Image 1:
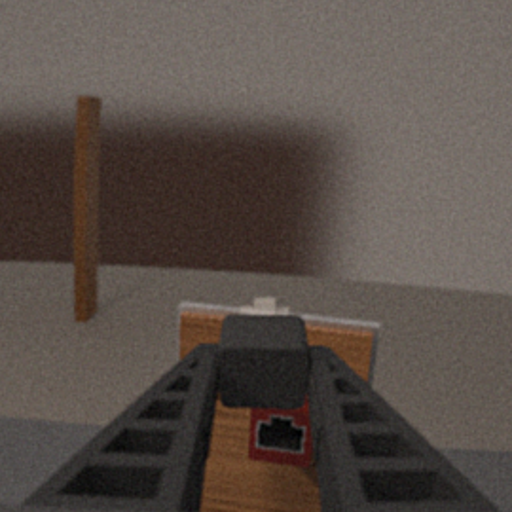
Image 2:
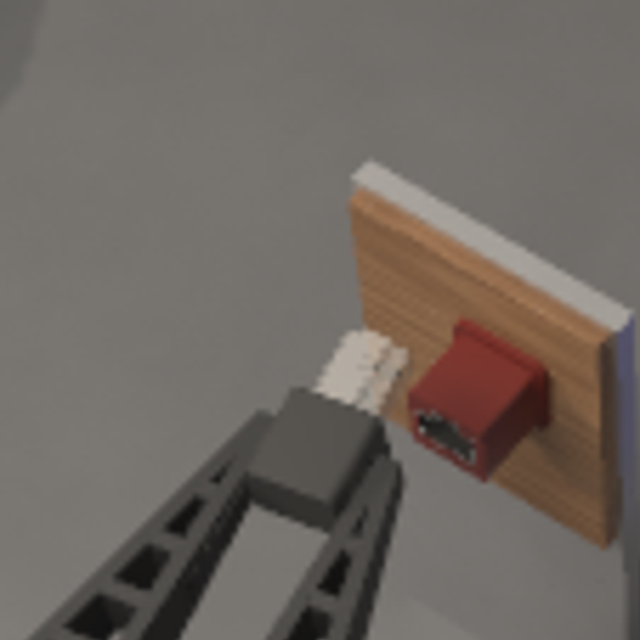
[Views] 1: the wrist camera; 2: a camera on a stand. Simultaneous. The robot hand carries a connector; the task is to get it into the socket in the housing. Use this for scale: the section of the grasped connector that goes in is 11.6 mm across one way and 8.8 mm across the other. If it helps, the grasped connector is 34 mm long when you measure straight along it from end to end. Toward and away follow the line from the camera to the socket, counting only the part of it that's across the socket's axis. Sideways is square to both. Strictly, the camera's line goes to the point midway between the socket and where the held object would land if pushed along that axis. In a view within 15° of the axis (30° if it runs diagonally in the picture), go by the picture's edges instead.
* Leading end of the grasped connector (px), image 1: (264, 319)
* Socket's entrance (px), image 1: (280, 437)
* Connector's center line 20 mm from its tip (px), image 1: (263, 351)
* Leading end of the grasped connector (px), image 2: (382, 349)
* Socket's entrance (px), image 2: (446, 437)
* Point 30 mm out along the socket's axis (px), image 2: (344, 552)
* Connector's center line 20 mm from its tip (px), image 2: (329, 441)
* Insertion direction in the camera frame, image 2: [0.60, -0.70, 0.40]
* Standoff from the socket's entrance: 8.6 mm
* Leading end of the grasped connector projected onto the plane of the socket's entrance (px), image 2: (413, 316)
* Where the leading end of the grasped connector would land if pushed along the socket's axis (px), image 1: (270, 310)

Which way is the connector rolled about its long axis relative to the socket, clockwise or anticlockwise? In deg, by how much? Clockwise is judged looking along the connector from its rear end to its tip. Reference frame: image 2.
Anticlockwise, 2°

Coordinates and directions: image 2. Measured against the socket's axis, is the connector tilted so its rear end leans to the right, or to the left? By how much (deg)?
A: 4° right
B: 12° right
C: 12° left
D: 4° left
B

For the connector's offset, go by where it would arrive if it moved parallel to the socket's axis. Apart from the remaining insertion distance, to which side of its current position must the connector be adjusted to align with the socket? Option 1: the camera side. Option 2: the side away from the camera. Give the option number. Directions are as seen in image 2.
2

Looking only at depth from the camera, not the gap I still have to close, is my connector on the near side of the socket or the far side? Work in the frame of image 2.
It's on the near side.

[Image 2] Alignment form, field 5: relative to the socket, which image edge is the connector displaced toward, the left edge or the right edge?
Left edge

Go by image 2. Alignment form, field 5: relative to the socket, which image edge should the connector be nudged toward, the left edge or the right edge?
Right edge

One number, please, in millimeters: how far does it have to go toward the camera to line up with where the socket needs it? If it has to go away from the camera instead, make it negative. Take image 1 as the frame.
-30.5 mm

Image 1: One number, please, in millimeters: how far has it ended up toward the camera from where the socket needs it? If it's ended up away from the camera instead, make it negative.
+30.5 mm
